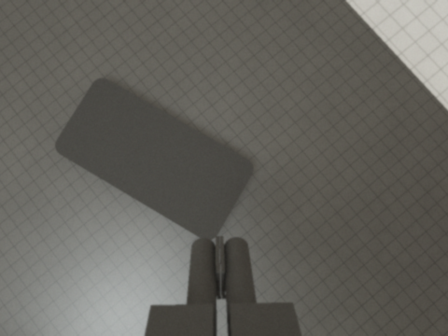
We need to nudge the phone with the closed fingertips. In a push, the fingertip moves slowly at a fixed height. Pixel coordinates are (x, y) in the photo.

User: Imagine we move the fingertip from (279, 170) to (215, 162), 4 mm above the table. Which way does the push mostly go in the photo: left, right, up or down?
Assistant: left

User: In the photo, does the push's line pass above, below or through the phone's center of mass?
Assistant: Through it

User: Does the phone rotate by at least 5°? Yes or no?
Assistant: No
